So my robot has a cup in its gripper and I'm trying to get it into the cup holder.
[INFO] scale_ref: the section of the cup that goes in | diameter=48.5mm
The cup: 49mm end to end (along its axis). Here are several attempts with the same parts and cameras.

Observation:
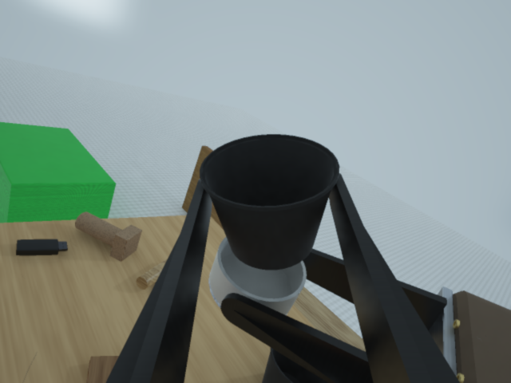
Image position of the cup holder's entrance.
(262, 261)
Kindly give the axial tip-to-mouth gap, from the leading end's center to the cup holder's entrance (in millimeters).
14.9

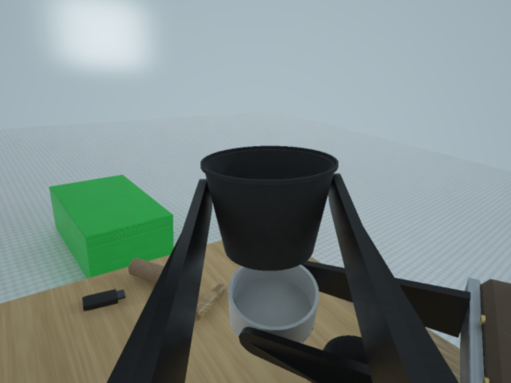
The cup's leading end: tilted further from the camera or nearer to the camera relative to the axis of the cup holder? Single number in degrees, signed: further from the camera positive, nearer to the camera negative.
-15
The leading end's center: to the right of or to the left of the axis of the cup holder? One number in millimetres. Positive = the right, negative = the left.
-3.8
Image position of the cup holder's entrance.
(273, 288)
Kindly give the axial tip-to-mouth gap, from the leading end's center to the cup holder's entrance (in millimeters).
33.7

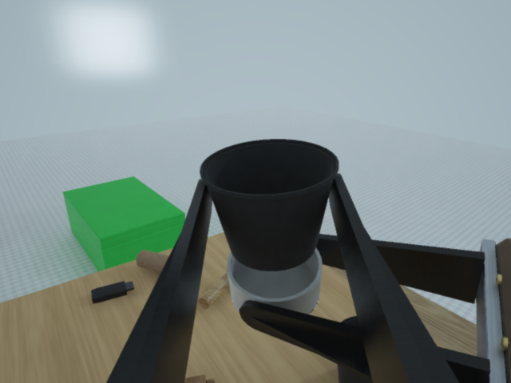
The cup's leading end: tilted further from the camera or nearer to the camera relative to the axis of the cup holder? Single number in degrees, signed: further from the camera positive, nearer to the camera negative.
-7
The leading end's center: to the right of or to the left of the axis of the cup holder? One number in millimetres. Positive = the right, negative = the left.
-0.4
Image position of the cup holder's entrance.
(274, 261)
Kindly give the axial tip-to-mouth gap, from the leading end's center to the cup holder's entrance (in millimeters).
11.8

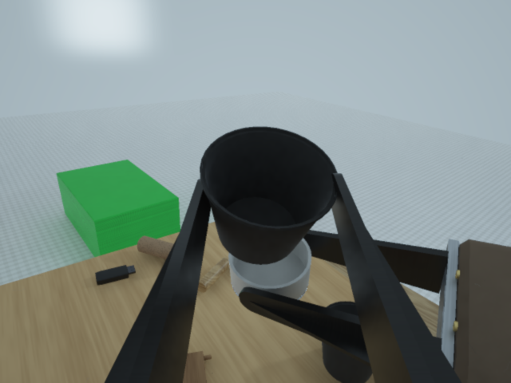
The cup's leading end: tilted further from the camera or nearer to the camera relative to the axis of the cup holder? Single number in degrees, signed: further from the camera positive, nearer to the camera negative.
+11
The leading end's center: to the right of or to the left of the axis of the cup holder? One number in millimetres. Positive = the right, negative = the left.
-7.2
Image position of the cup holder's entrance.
(269, 253)
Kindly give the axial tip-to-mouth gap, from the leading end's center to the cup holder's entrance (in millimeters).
28.7

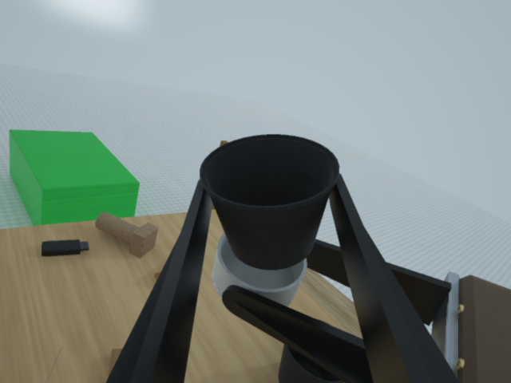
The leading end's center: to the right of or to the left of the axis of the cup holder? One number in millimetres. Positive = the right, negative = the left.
+2.0
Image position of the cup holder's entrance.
(262, 253)
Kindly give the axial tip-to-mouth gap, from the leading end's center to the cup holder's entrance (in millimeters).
12.9

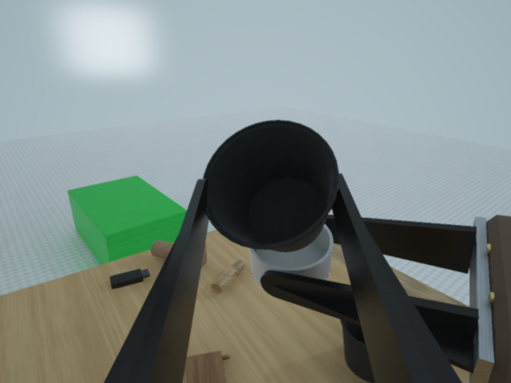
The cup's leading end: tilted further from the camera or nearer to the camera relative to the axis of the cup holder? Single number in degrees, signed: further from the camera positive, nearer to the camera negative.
+31
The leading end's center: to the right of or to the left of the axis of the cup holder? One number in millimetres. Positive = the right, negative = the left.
-2.6
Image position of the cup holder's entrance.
(290, 238)
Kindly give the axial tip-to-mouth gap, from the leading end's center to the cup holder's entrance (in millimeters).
21.0

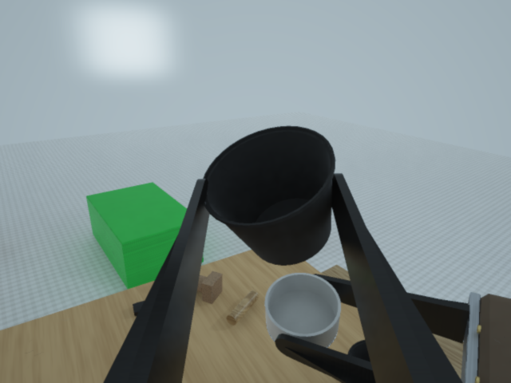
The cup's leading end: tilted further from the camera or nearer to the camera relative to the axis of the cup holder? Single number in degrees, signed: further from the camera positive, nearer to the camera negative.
+11
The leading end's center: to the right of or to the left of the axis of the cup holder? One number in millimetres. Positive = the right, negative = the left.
-9.0
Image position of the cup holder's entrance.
(302, 301)
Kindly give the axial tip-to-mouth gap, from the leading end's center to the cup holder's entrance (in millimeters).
74.6

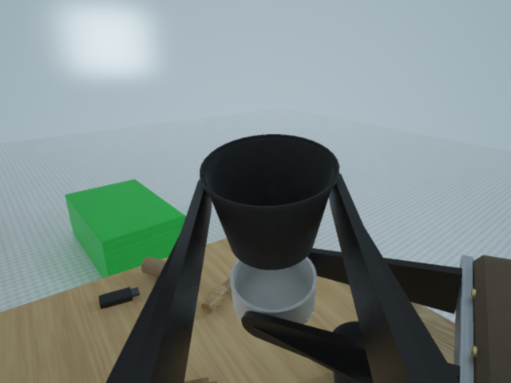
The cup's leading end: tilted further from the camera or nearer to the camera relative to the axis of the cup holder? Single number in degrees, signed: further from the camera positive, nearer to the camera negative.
0
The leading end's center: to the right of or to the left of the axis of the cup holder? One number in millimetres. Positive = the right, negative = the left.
0.0
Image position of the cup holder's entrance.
(273, 274)
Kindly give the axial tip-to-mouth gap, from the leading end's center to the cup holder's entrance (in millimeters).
31.8
